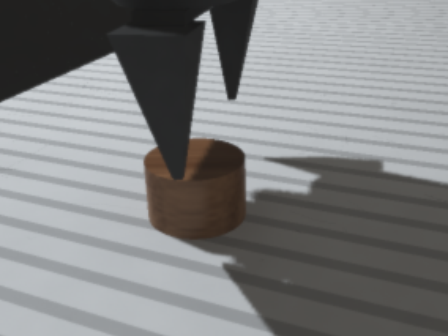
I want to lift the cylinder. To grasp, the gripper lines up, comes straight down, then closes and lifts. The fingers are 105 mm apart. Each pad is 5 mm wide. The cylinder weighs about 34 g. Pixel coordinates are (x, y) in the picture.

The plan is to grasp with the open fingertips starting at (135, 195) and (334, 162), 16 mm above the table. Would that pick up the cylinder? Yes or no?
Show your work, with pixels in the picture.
Way in: clear.
The fingers overlap it by 15 mm from their tips.
Width at the pads: 48 mm
Once gripped, the pads press on it head-on.
Weight: about 34 g
Center of mass: (195, 185), 1 mm horizontally from the middle of where it's gripped
The pads can hold that.
Answer: Yes
